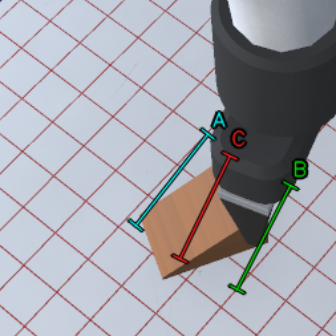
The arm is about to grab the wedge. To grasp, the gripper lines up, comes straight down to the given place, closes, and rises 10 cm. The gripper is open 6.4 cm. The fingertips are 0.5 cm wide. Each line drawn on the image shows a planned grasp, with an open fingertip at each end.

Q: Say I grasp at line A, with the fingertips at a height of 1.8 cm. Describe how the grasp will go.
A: The fingers miss it, and close on air.
